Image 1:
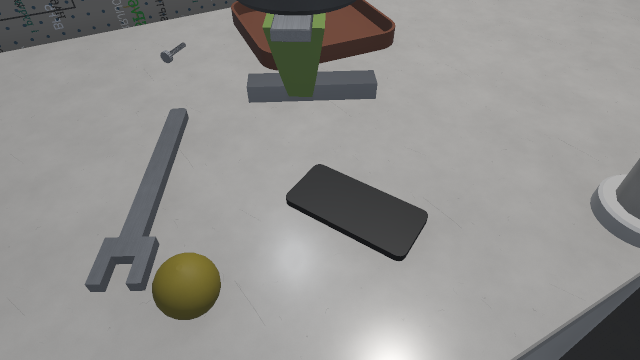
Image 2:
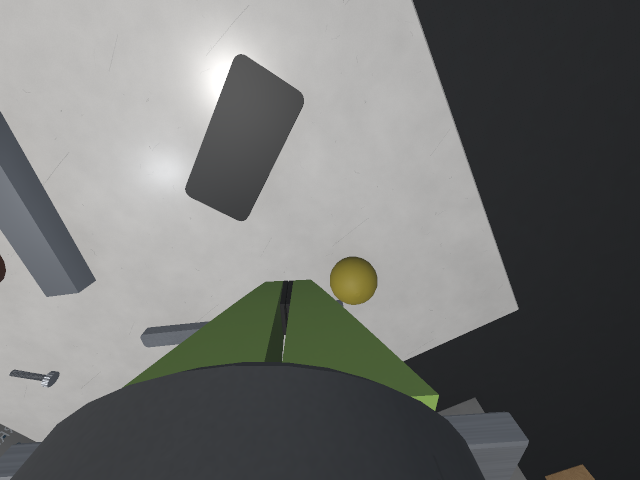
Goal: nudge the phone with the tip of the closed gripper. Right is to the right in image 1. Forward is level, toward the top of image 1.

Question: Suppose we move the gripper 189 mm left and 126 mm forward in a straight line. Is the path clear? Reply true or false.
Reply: true
